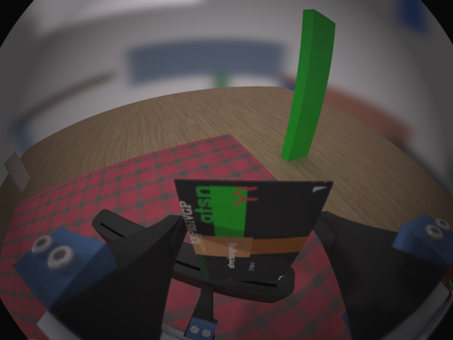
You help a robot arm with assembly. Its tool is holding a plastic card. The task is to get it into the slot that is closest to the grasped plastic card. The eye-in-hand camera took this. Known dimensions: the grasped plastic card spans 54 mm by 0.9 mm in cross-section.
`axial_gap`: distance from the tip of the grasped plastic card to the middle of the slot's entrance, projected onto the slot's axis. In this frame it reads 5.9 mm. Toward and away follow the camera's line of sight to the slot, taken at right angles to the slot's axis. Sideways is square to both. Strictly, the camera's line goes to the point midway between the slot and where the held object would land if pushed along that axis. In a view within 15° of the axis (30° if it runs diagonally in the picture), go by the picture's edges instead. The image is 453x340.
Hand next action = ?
Swing the plastic card's back end 5° right and 3° towards the camera, pivoting on its tip. Roll it 11° clockwise, as seen from its back end. Move the plastic card 2.1 mm left and 1.3 mm away from the camera. Then push it straight in.
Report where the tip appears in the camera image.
(243, 280)
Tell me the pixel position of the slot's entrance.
(240, 280)
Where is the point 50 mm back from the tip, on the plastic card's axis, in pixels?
(249, 244)
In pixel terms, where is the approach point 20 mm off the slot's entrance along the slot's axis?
(244, 272)
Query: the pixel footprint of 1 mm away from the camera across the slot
1.2
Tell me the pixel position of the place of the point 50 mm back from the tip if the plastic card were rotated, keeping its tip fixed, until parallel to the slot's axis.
(257, 252)
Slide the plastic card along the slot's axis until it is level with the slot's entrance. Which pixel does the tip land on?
(242, 282)
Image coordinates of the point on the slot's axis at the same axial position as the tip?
(241, 277)
